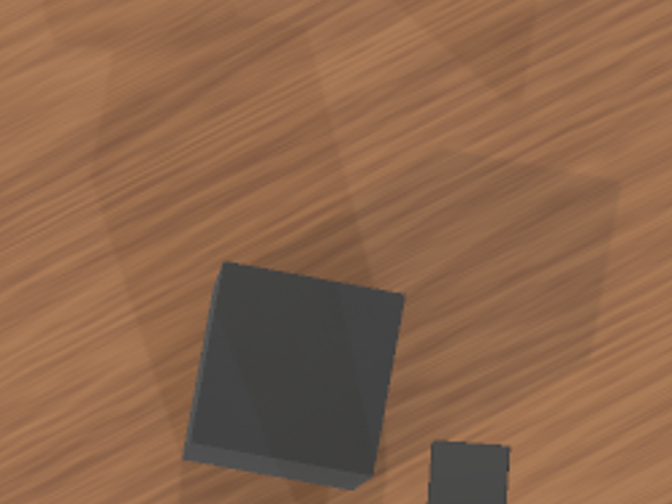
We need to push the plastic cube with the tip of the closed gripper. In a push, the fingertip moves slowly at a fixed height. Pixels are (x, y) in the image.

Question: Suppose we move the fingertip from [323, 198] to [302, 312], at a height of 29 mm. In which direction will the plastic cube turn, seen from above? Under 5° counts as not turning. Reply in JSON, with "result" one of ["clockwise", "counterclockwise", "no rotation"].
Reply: {"result": "no rotation"}
